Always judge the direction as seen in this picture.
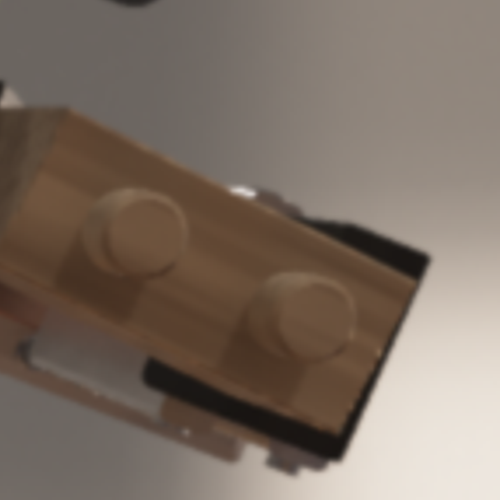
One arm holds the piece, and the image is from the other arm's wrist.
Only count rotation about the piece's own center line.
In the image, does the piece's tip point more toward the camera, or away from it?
toward

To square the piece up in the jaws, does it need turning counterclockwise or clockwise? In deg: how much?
counterclockwise, 4.4 degrees

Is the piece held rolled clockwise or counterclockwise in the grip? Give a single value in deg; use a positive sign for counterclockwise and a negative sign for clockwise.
-4.4
